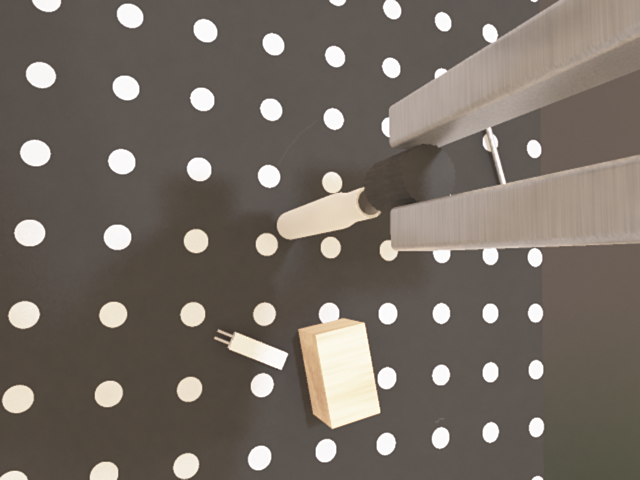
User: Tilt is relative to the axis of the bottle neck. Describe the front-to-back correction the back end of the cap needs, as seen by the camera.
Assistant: Leaning away from the camera
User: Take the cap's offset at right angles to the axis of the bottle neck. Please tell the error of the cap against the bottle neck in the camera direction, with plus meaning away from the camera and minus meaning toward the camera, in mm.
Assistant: +3.0 mm
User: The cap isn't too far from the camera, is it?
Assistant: Yes, it is.
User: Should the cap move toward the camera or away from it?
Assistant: toward
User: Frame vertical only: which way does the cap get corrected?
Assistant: Toward the bottom
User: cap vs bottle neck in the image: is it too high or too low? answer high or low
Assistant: high
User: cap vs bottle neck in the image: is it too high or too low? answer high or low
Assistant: high
